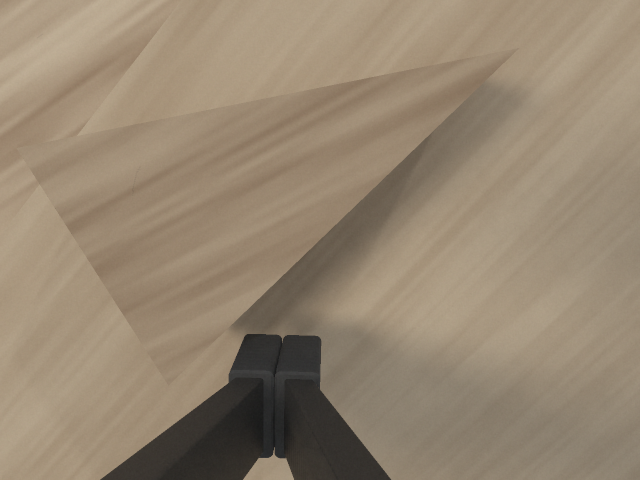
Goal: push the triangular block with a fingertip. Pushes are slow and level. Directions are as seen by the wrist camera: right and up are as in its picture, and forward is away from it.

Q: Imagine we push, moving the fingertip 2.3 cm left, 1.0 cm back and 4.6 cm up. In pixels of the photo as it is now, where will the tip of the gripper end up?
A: (182, 189)

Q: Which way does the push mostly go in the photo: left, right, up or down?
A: up

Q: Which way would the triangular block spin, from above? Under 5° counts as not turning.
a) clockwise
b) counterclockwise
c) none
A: a
